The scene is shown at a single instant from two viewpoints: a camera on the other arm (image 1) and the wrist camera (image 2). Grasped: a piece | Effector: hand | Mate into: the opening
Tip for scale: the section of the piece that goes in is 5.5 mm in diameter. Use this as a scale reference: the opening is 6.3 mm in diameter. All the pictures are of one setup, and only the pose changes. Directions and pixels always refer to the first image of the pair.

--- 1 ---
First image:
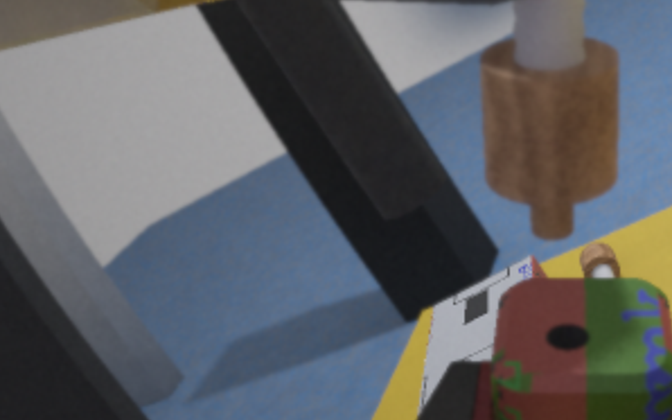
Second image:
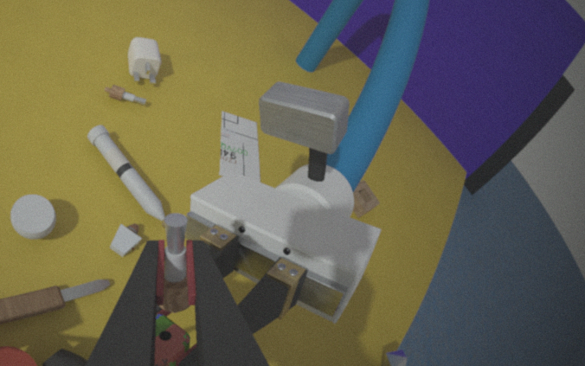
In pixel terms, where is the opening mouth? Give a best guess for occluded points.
(567, 337)
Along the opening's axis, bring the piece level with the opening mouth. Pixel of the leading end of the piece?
(554, 355)
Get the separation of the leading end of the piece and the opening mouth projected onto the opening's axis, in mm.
20.5 mm

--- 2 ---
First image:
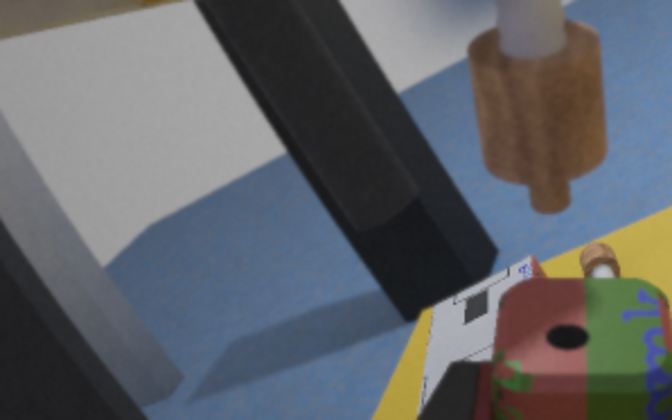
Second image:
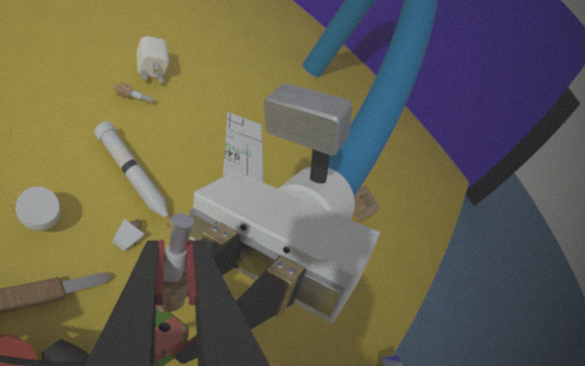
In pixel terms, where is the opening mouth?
(567, 337)
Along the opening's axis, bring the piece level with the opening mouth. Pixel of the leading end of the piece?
(552, 325)
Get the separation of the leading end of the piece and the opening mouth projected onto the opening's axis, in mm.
20.5 mm

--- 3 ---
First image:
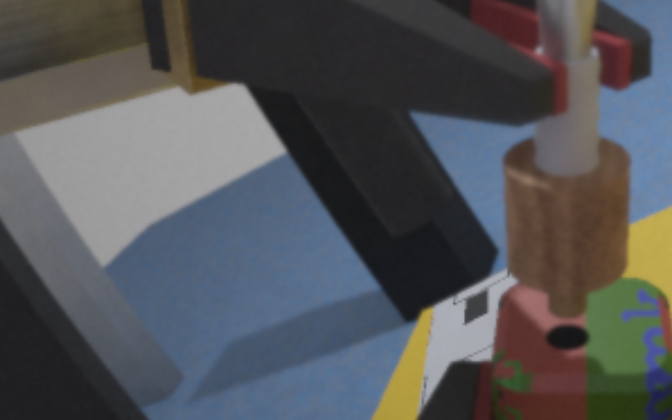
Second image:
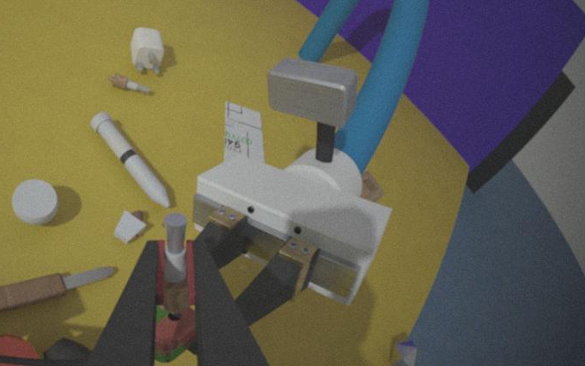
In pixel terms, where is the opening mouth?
(567, 337)
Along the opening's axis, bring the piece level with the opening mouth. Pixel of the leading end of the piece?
(567, 337)
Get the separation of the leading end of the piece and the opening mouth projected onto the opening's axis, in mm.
5.2 mm

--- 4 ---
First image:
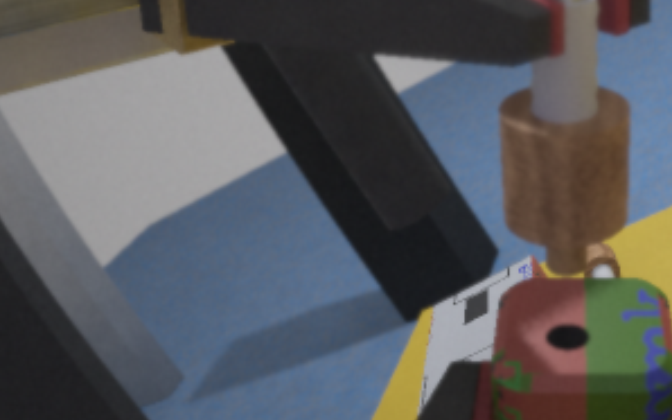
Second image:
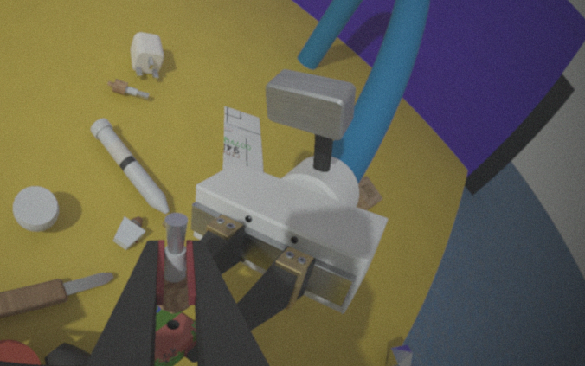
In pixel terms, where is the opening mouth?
(567, 337)
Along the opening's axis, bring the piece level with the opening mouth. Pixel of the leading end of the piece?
(567, 337)
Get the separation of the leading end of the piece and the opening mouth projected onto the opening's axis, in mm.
12.4 mm

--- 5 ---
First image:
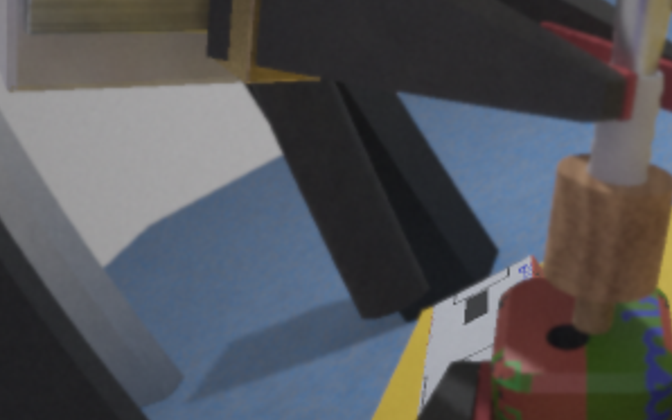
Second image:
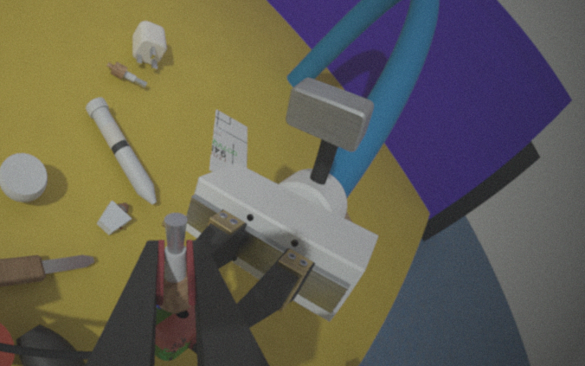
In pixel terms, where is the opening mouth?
(567, 337)
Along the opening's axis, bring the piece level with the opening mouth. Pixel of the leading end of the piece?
(591, 330)
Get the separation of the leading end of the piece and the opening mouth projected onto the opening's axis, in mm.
1.0 mm
